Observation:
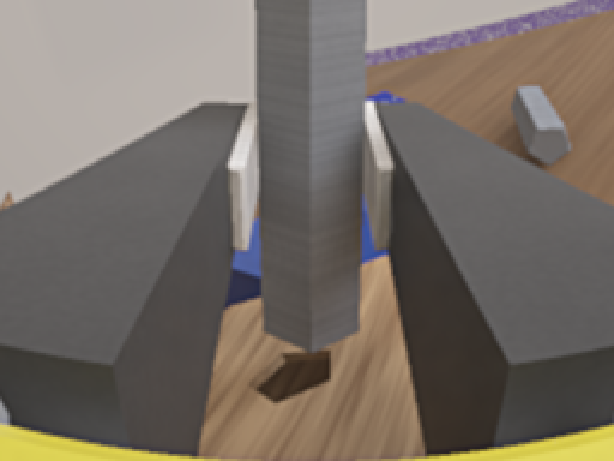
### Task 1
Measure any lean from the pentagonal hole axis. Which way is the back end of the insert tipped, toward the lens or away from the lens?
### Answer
Toward the lens

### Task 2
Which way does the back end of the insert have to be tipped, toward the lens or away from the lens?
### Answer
Away from the lens

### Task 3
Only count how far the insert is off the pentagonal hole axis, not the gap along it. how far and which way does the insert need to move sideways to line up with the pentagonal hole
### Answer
6.9 mm left

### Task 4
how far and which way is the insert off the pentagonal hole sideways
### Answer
6.9 mm right

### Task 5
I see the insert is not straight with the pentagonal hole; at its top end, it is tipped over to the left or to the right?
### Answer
It is tipped to the right.

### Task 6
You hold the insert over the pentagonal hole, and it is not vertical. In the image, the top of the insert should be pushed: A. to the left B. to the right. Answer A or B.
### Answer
A

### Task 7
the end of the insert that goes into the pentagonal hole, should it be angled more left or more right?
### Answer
right

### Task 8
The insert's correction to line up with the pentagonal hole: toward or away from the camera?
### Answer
Away

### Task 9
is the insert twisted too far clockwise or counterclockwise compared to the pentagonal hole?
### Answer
counterclockwise

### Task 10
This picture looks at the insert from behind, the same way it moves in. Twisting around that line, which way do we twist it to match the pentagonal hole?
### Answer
Clockwise.

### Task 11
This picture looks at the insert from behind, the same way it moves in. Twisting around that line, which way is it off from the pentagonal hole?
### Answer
Counterclockwise.
